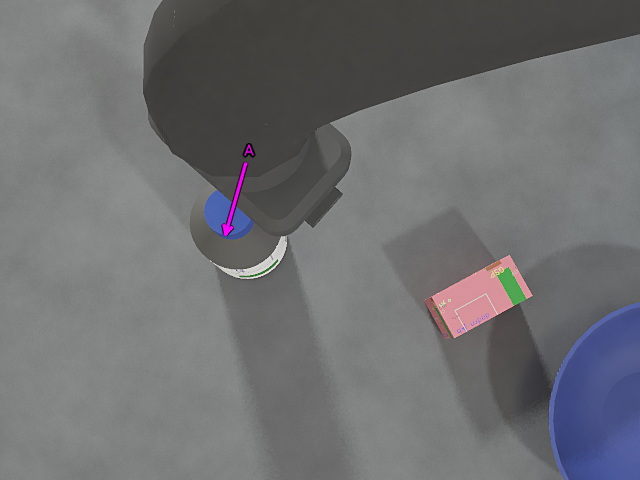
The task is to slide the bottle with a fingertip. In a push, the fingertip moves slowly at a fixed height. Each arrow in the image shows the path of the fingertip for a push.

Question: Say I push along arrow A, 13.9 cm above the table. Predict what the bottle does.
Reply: It starts to tip over.
